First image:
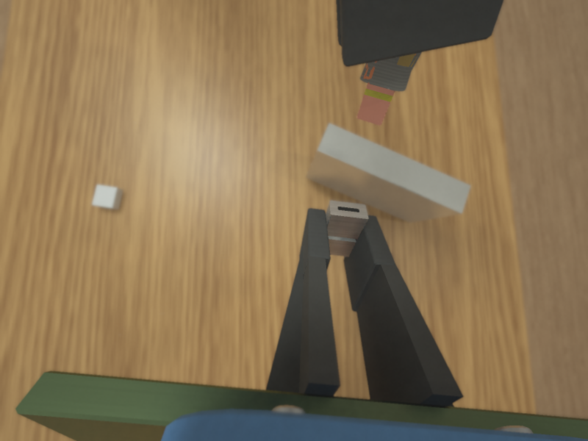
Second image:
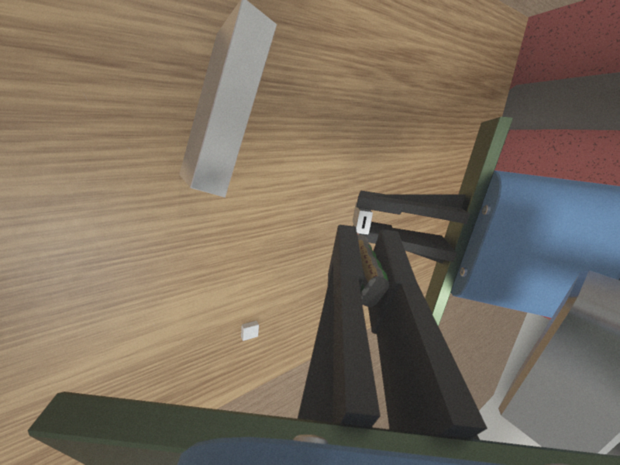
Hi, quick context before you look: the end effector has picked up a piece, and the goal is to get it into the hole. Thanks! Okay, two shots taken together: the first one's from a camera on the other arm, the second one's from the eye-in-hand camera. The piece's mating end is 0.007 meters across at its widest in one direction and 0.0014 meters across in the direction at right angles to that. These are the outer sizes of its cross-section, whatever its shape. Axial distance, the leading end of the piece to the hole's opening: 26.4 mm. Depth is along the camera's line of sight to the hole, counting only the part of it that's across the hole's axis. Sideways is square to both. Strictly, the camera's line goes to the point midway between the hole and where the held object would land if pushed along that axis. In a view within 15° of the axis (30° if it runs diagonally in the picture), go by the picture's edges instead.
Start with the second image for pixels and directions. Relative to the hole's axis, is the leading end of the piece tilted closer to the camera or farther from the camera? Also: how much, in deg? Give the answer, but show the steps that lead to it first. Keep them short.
Leading end at (353, 238)
30 mm back along its center line: (365, 270)
If it were straight, that would be at (361, 269)
The difference has a component of 1.7 px farther from the camera
At about 2.67 px/mm, that's 1.7 / 2.67 = 0.6 mm
Its tail end leans asin(0.6 / 30) = 1° that way, so its leading end points closer to the camera
Final answer: closer, 1°
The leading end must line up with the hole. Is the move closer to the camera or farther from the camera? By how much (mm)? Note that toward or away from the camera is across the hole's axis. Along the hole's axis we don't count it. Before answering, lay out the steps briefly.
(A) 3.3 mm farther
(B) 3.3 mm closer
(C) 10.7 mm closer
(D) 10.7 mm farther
The second image: leading end at (353, 238), hole at (364, 222)
The first image: leading end at (368, 121), hole at (348, 209)
Let g be the gap along the axis, d the offset away from the second image's camera, and s the offset to the right in the second image
s ≈ -7.6 mm
In the second image it looks 4.7 mm out along the axis: 0.32 g + 0.95 d + 0.08 s = 4.7
In the first image it looks 24.8 mm out along the axis: 0.75 g - 0.5 d - 0.43 s = 24.8
Solving: g = 26.5 mm, d = -3.3 mm
Final answer: A
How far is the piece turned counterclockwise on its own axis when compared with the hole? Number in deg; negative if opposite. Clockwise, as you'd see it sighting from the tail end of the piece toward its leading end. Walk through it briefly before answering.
Across its leading end, its midline runs from (349, 245) to (357, 232)
Matched to the hole, that would run from (352, 246) to (354, 231)
So it's rolled about 22° clockwise
Final answer: -22
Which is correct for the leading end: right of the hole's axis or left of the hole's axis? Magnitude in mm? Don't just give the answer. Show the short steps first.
Leading end at (353, 238), hole at (364, 222)
Gap along the axis ≈ 26.4 mm
Pushed straight in, it lands at (349, 222)
Its miss has a component of 14.0 px left
Scale that way ≈ 1.84 px/mm
Offset = 14.0 / 1.84 = 7.6 mm
Final answer: left, 7.6 mm
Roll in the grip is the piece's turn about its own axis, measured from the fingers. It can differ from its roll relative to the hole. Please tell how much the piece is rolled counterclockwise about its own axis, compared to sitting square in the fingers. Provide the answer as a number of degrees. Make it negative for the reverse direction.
-22
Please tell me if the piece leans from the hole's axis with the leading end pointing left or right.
left
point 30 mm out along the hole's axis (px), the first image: (383, 121)
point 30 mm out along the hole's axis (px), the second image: (373, 242)
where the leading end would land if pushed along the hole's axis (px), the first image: (343, 193)
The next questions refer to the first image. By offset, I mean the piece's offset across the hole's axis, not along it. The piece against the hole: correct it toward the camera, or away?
toward the camera
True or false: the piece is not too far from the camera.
False
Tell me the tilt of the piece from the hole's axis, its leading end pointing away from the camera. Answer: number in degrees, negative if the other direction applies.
+2
